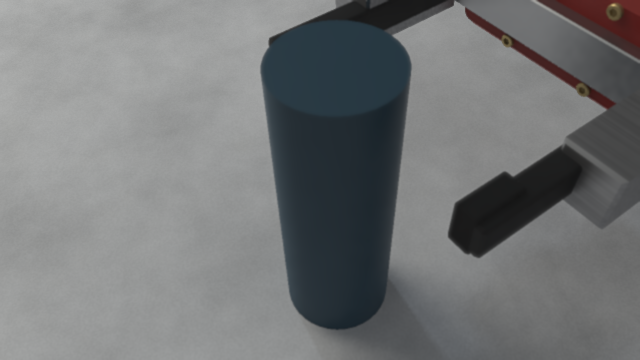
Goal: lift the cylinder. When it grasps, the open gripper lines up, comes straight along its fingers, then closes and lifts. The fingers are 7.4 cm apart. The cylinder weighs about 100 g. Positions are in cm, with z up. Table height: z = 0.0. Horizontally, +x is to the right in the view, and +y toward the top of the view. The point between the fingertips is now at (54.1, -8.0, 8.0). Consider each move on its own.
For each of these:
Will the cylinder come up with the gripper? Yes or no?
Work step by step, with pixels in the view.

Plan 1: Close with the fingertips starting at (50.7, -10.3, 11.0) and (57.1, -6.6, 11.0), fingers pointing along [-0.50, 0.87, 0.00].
Open fingertips: (214, 115) and (477, 11)
Their height above the table: 11.0 cm
Way in: clear.
The fingers overlap it by 1.4 cm from their tips.
Width at the pads: 3.4 cm
Once gripped, the pads press on it about 15° from head-on.
Weight: about 100 g
Center of mass: (336, 198)
The pads can hold that.
Answer: Yes

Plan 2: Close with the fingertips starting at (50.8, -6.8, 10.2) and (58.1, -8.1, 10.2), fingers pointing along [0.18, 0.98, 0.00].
Open fingertips: (235, 47) and (519, 73)
Their height above the table: 10.2 cm
Way in: clear.
The fingers overlap it by 2.7 cm from their tips.
Width at the pads: 3.7 cm
Once gripped, the pads press on it head-on.
Weight: about 100 g
Center of mass: (336, 198)
The pads can hold that.
Answer: Yes

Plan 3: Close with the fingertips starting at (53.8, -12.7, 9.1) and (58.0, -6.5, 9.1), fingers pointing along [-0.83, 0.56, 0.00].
Open fingertips: (357, 250) and (496, 66)
Their height above the table: 9.1 cm
Way in: clear.
Between the pads: nothing. They close 1.0 cm short of it.
Answer: No

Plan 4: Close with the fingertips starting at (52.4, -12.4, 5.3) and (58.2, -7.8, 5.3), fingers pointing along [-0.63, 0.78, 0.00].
Open fingertips: (300, 324) and (485, 188)
Their height above the table: 5.3 cm
Way in: clear.
Between the pads: nothing. They close 0.8 cm short of it.
Answer: No
